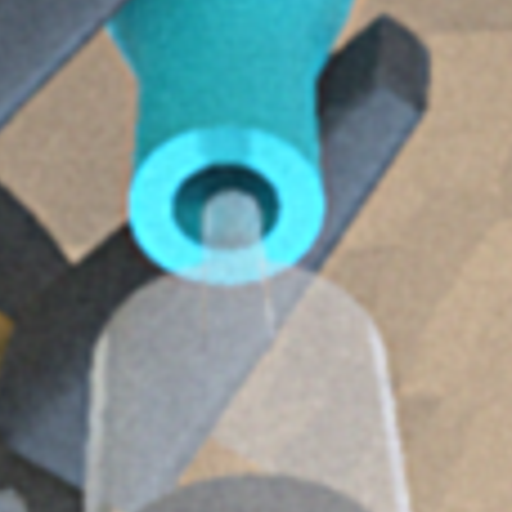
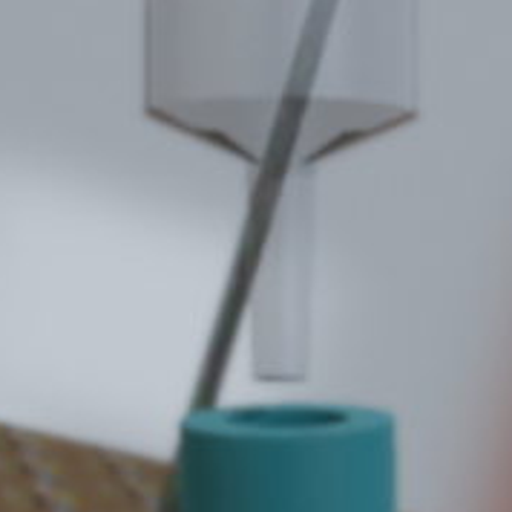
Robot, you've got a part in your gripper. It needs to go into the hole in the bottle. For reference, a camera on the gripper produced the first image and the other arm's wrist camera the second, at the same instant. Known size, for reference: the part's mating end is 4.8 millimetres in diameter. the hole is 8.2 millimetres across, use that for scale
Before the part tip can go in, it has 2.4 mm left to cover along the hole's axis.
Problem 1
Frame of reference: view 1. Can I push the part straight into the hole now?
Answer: Yes. It's lined up and straight, so slide it straight in.
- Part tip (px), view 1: (231, 213)
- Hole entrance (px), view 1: (226, 207)
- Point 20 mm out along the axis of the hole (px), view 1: (226, 390)
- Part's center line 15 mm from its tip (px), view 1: (238, 348)
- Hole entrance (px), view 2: (287, 417)
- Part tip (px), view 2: (279, 379)
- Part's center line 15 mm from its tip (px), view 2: (281, 154)
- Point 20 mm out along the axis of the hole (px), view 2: (283, 113)
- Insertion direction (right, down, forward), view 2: [0.01, 1.00, -0.02]
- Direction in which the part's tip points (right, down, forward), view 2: [-0.01, 1.00, -0.04]
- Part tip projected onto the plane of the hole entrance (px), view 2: (280, 415)
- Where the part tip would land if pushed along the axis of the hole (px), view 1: (231, 194)
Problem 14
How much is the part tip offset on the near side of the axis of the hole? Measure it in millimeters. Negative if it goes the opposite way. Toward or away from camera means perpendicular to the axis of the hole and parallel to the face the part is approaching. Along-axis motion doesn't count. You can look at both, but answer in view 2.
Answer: -1
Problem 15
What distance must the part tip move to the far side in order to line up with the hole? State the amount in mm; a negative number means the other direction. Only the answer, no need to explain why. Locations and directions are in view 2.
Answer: -1
